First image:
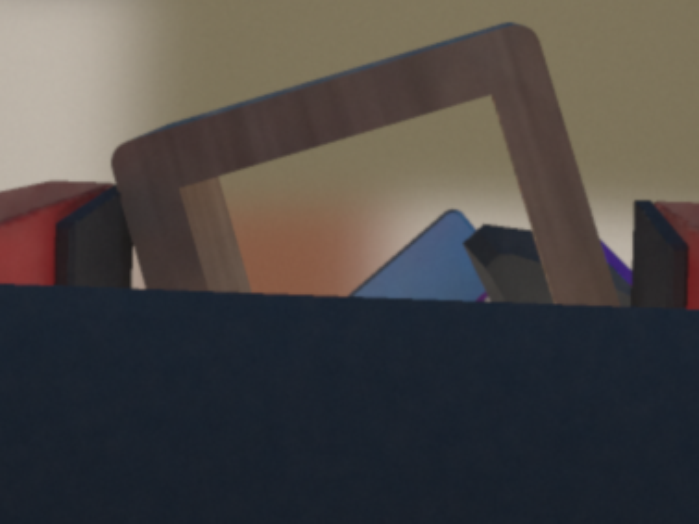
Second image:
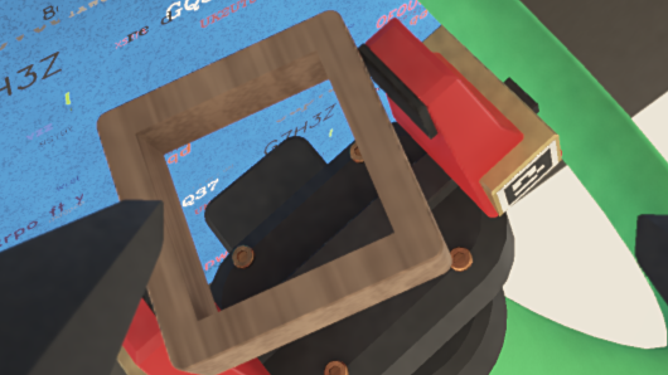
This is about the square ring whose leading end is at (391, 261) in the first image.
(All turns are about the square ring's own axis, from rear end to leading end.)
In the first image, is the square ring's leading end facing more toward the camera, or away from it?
away
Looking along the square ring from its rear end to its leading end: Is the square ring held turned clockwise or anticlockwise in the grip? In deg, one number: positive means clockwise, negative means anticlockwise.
-18.4
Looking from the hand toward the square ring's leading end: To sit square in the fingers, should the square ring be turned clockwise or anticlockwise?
clockwise
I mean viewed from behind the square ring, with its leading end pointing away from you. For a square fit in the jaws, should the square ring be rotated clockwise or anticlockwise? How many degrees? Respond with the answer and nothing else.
clockwise, 18.4°
